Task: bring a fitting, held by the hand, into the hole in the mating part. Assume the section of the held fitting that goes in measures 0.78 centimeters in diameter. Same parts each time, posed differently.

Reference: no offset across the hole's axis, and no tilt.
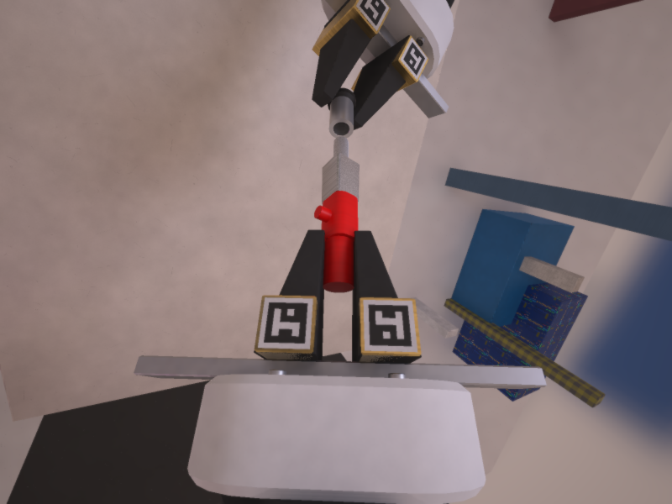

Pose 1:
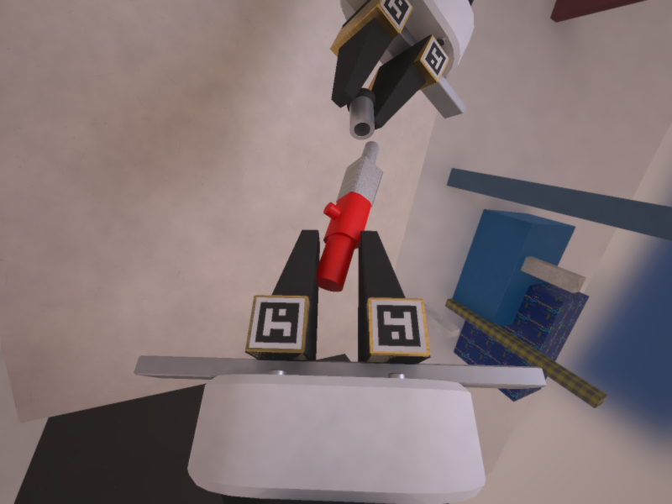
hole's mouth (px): (362, 129)
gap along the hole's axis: 10.2 mm

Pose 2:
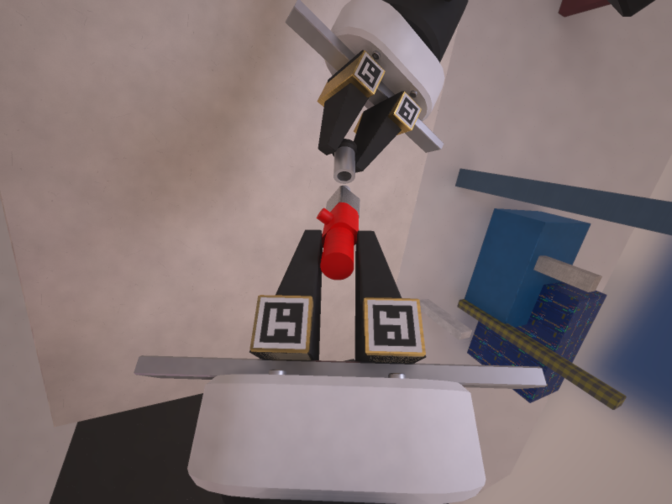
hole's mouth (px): (344, 176)
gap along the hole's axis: 9.8 mm

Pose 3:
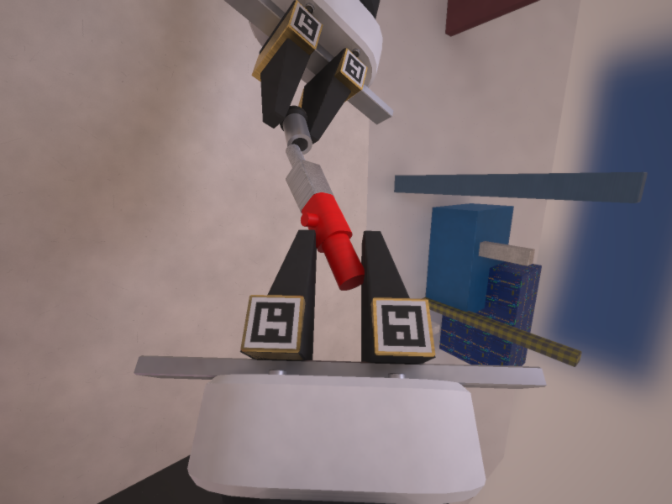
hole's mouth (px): (299, 145)
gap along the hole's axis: 2.6 mm

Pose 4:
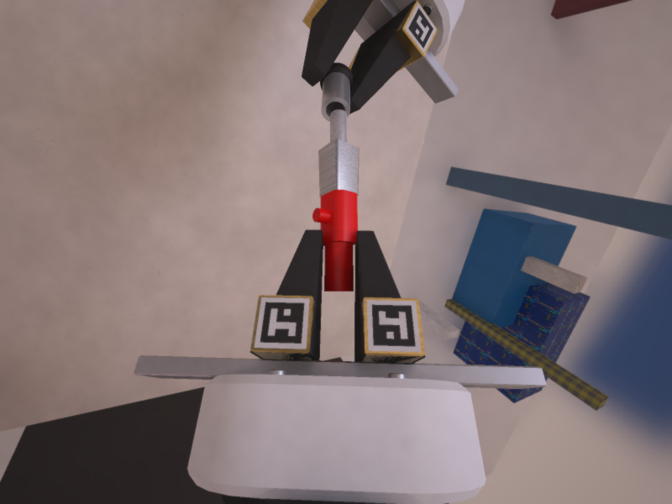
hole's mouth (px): (335, 110)
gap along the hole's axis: 1.4 mm

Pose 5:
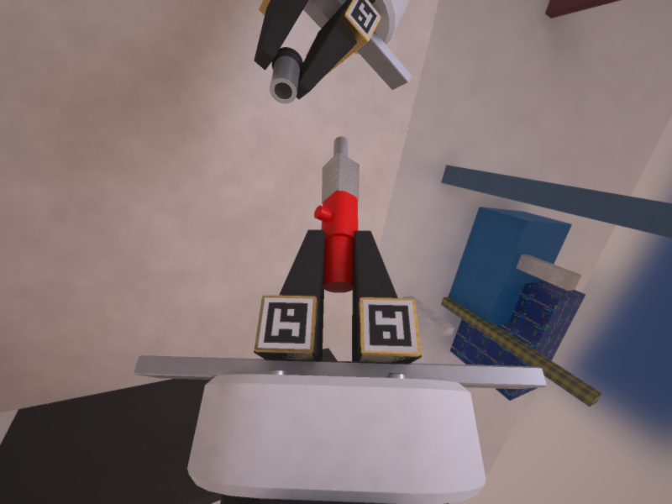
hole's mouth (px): (283, 91)
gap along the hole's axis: 14.4 mm

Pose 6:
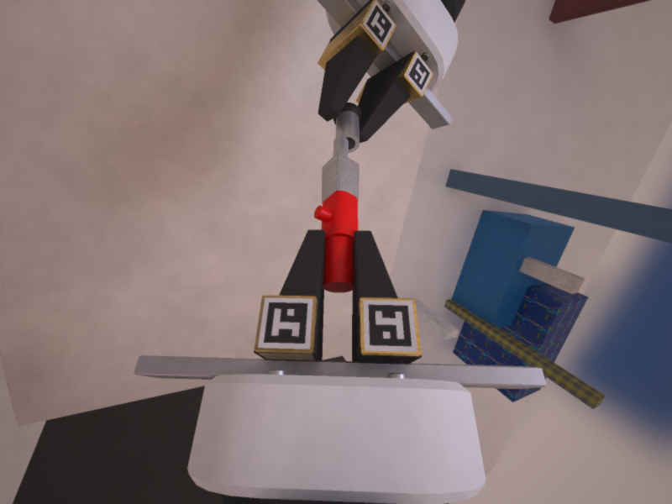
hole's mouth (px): (347, 143)
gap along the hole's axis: 4.3 mm
